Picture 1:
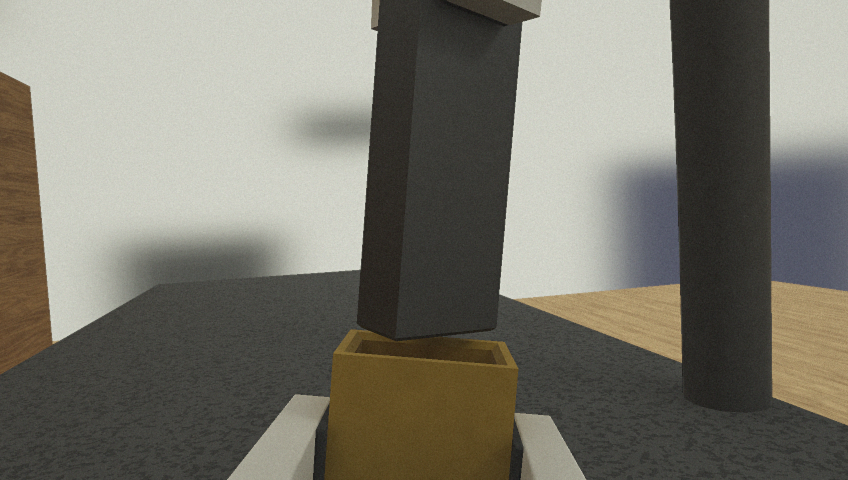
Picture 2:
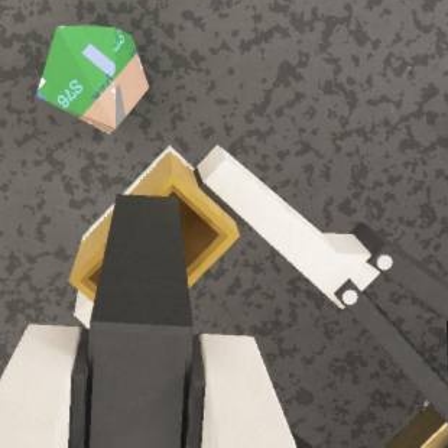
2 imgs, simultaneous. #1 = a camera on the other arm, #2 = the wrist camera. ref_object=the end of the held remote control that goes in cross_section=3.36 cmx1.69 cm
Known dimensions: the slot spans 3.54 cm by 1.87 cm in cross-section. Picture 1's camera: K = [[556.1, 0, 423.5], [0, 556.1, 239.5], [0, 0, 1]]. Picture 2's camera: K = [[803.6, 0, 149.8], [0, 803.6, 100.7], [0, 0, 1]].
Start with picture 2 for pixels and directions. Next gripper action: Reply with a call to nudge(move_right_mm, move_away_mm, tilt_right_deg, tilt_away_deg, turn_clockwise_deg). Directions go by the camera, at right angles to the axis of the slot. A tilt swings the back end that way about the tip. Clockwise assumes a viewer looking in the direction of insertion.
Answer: nudge(2.8, 2.6, 0, 0, 40)

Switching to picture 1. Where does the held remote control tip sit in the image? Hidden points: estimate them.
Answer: (428, 329)

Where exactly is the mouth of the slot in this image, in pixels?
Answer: (426, 347)

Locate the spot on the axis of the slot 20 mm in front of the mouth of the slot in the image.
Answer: (432, 269)

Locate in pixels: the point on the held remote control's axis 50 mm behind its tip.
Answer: (443, 137)

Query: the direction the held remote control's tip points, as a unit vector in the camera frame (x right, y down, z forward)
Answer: [-0.08, 1.00, 0.06]

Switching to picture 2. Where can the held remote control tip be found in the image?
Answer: (144, 253)

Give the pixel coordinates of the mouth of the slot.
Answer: (153, 258)

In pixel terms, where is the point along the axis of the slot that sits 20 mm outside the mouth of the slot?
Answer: (153, 282)

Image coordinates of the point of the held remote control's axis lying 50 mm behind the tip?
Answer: (140, 322)

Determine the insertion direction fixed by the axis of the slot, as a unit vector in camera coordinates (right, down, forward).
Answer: [0.01, -0.11, 0.99]

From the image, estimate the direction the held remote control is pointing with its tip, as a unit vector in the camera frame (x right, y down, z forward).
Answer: [0.01, -0.11, 0.99]

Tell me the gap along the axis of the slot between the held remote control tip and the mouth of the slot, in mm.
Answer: 3.8 mm

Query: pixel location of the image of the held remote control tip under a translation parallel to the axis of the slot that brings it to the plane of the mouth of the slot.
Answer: (144, 249)

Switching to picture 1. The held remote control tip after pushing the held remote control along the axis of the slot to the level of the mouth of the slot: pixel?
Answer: (427, 343)

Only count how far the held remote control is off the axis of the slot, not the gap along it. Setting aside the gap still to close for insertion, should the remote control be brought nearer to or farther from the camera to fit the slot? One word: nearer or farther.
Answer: nearer
